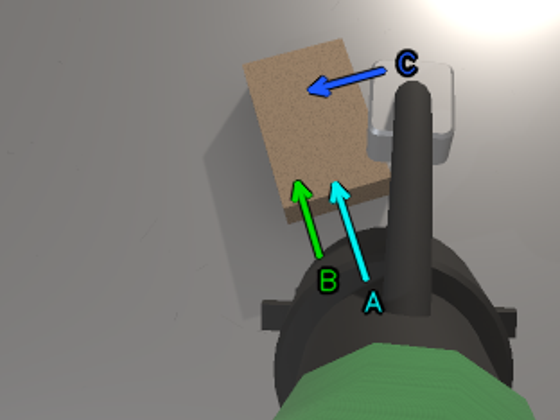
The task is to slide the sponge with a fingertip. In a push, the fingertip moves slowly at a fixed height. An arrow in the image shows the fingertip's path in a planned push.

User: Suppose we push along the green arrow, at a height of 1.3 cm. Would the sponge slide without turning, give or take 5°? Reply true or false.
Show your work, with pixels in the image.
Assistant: The push goes from (319, 255) to (297, 183).
In the image, it goes mostly up.
The center of mass is at (315, 129).
The push's line passes left of the center of mass.
Pushing up, left of the center of mass, turns it clockwise.
Answer: false
